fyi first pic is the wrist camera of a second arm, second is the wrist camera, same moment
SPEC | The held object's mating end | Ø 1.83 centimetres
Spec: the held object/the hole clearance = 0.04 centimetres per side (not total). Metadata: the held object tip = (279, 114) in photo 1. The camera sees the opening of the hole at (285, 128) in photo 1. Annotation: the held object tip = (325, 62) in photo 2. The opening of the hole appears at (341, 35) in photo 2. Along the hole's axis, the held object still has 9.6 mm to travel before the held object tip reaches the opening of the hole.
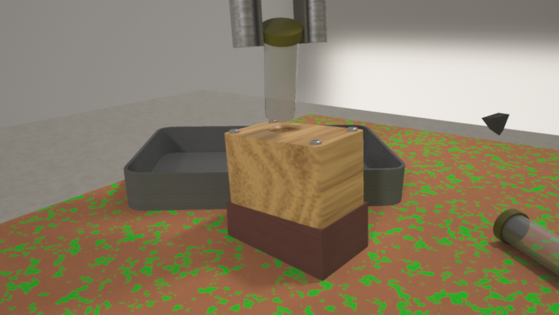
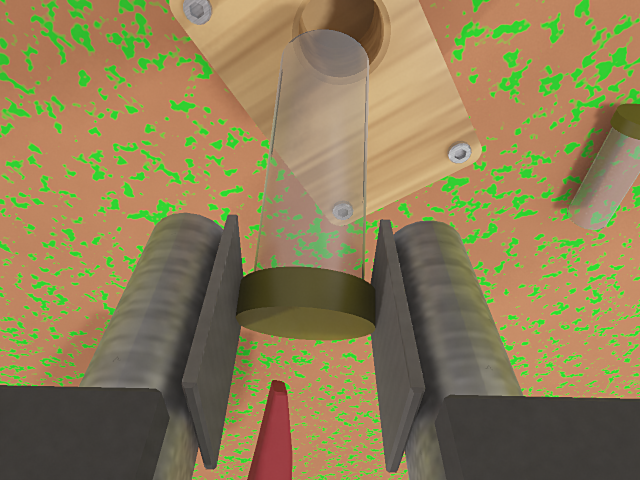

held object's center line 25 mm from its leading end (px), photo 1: (280, 78)
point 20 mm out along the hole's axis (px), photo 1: (283, 95)
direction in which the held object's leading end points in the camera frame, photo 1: [-0.02, 0.74, 0.67]
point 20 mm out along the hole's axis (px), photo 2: (345, 65)
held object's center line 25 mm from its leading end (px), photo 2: (317, 163)
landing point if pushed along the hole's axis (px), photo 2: (324, 49)
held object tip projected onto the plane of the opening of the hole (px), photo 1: (280, 130)
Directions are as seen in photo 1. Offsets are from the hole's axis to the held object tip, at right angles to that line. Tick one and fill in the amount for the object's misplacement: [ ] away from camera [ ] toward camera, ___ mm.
Toward camera, 3.8 mm
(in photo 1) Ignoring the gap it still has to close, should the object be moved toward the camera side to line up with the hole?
No
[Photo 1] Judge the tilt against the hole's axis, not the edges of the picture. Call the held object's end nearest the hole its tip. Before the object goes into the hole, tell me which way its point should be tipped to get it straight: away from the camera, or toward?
Toward
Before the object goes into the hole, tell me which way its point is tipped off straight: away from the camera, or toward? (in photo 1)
Away
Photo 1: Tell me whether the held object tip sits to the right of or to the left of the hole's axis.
left
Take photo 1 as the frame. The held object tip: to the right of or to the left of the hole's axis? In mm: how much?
2.7 mm left
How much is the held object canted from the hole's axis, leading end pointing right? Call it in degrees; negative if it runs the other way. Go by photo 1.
-3.9
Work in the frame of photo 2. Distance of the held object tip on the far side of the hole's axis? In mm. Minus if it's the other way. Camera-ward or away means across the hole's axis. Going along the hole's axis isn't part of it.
2.4
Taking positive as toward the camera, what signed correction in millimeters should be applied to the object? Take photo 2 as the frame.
+2.4 mm
